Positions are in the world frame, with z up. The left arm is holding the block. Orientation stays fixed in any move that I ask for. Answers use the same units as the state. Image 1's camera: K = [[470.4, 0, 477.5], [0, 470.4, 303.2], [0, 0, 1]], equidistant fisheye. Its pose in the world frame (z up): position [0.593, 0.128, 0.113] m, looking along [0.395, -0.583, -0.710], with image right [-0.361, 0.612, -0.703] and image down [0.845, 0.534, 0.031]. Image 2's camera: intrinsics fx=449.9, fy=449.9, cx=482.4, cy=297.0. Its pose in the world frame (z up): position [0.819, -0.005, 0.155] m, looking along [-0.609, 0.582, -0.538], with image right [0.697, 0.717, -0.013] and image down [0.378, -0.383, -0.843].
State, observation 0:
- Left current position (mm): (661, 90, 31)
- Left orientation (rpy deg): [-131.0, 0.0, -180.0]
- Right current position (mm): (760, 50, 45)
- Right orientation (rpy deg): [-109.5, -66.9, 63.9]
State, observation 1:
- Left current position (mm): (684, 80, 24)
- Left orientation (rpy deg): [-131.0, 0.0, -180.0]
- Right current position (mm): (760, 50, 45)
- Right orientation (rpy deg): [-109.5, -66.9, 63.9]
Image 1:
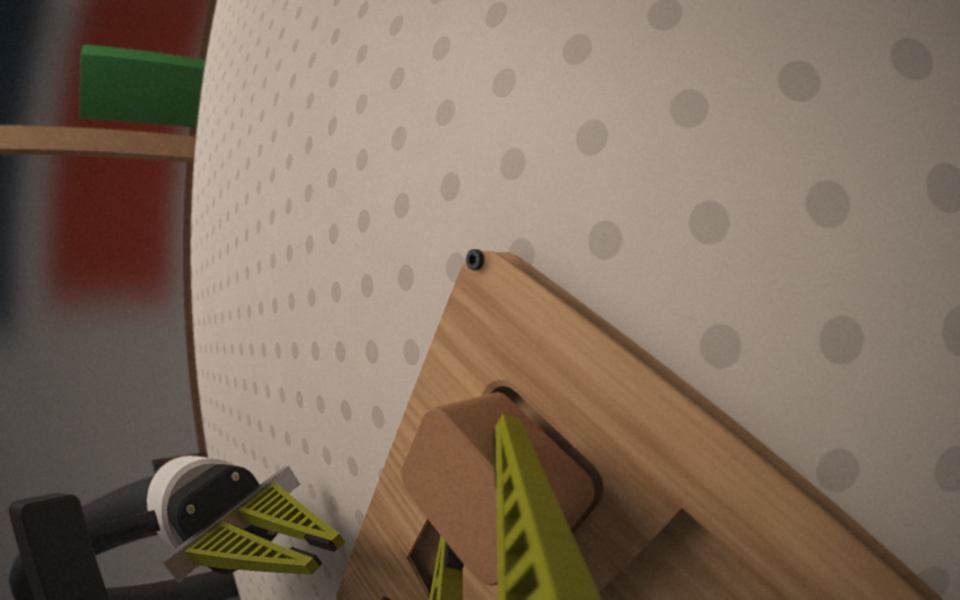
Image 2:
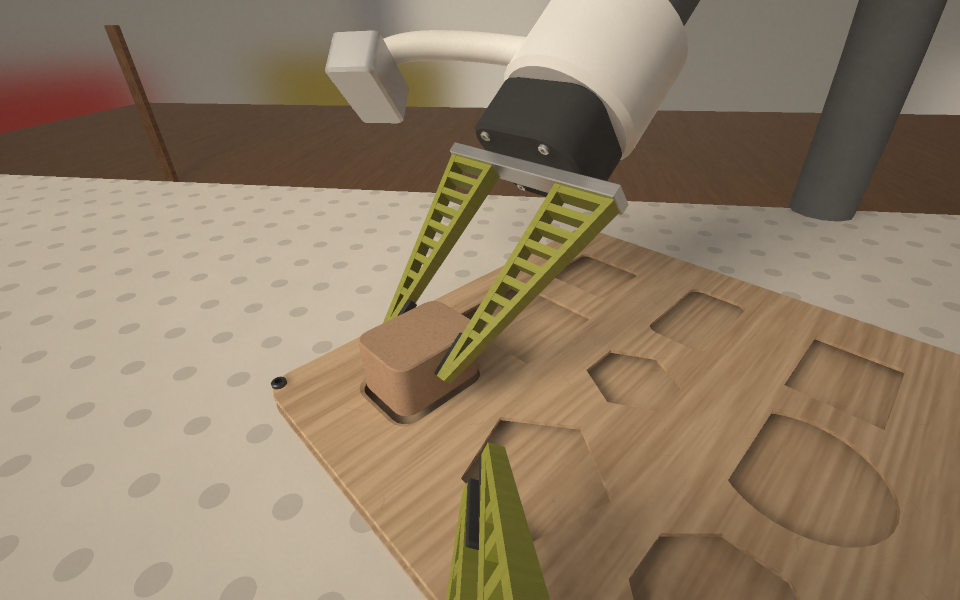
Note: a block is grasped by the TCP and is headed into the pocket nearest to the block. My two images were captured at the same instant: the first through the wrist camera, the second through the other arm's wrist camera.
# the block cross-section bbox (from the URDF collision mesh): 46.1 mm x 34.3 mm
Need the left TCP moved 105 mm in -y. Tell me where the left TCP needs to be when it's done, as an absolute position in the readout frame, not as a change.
(684, -25, 24)

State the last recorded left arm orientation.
[-131.0, 0.0, -180.0]

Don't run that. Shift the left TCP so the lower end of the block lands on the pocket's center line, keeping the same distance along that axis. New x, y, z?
(684, 80, 24)
